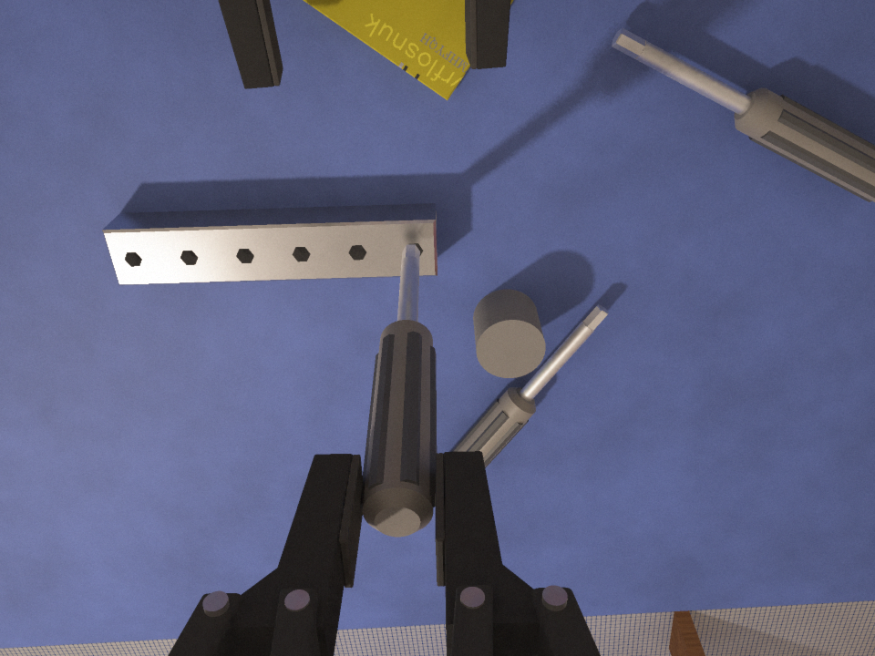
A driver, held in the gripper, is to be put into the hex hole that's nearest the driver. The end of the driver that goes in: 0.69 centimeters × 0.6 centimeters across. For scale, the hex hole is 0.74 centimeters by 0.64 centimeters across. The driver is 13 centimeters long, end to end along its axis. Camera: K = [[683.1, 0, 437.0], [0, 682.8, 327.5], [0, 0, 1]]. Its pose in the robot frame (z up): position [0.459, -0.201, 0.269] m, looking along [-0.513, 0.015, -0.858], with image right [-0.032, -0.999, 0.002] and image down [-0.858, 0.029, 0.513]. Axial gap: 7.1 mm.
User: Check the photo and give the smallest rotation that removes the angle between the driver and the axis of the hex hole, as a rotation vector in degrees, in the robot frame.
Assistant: [0, 4, 0]
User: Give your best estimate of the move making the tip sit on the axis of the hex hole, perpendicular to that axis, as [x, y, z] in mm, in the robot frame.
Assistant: [-3.2, -0.8, 0.0]
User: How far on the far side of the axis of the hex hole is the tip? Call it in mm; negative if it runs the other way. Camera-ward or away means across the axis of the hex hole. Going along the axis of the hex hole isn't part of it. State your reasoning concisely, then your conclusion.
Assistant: Tip at [411, 251], hex hole at [414, 250]
Gap along the axis ≈ 7.1 mm
Pushed straight in, it lands at [411, 243]
Its miss has a component of 7.1 px nearer to the camera
Scale that way ≈ 2.3 px/mm
Offset = 7.1 / 2.3 = 3.1 mm
Final answer: -3.1
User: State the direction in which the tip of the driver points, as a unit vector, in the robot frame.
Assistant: [0.08, 0.00, -1.00]
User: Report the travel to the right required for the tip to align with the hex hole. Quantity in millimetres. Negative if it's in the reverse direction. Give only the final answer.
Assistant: +1.1
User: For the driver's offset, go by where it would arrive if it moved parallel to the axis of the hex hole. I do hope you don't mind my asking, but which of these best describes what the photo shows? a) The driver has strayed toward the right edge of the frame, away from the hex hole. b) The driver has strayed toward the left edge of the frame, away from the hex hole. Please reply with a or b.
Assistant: b
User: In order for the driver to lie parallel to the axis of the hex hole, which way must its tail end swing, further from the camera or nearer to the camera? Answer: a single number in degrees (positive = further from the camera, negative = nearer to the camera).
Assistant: -4
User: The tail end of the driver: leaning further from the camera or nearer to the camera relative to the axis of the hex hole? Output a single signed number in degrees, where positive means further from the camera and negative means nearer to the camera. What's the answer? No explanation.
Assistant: +4
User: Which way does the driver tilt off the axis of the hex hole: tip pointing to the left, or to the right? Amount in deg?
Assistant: Left, 1°
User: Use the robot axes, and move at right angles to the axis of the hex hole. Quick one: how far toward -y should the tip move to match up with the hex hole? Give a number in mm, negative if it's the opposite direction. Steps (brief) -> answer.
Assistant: Move to the right ≈ 1.1 mm, along [-0.11, -0.99, 0.00]
Move further from the camera ≈ 3.1 mm, along [-0.99, 0.11, 0.00]
y: 1.1 × -0.99 + 3.1 × 0.11 = -0.7 mm
Final answer: +0.7
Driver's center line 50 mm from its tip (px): [407, 324]
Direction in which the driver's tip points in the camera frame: [-0.01, -0.58, 0.82]
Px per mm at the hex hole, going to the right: 2.5
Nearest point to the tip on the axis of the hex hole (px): [413, 258]
